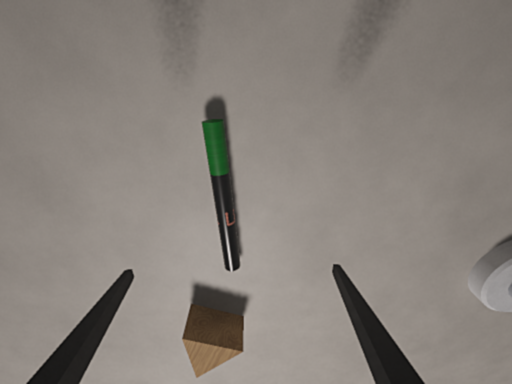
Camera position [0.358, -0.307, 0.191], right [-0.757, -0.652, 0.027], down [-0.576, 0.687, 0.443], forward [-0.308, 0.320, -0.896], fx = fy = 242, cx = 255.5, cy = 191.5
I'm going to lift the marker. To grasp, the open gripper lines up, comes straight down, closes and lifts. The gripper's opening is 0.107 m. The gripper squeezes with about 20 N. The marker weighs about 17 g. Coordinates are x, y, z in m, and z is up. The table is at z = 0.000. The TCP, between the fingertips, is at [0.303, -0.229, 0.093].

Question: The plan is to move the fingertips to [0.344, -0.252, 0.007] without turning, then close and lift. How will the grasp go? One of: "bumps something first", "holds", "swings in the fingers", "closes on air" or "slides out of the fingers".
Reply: holds
